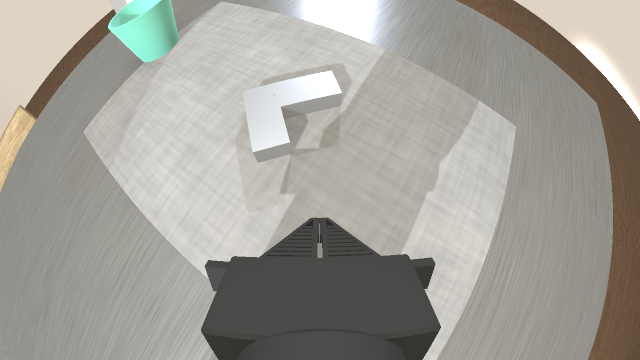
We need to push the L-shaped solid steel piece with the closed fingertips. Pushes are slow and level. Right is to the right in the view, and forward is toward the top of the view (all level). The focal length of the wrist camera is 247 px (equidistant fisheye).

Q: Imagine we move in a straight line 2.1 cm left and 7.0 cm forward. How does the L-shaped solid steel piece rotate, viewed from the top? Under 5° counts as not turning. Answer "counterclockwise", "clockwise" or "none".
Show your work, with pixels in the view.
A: The push goes from (319, 222) to (291, 129).
In the view, it goes mostly up.
The center of mass is at (285, 108).
The push's line passes through the center of mass.
Pushing up, through the center of mass, slides it with almost no turn.
Answer: none
